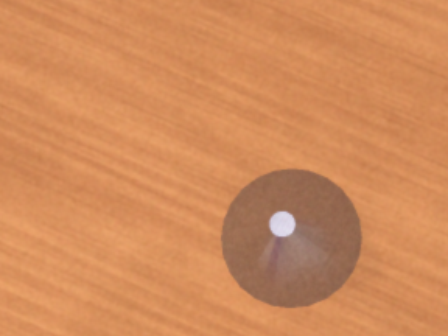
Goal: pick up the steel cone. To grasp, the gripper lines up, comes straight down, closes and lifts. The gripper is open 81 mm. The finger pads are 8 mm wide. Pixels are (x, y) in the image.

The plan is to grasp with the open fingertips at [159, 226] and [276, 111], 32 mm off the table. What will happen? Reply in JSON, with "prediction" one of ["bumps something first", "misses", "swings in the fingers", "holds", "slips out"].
{"prediction": "misses"}
